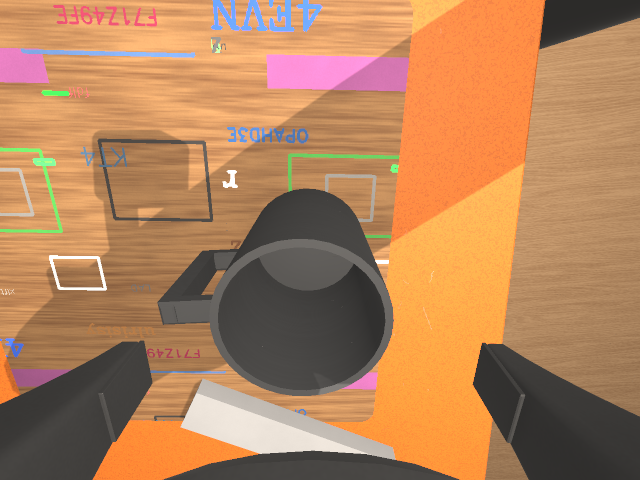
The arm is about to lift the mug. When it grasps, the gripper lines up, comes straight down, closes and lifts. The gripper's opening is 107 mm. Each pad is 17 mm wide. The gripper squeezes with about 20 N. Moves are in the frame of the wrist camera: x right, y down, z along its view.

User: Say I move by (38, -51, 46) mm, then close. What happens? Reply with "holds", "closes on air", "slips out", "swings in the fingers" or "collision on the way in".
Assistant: collision on the way in

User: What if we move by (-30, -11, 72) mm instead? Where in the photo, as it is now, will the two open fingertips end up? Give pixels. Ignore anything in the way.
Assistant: (163, 292) and (359, 293)
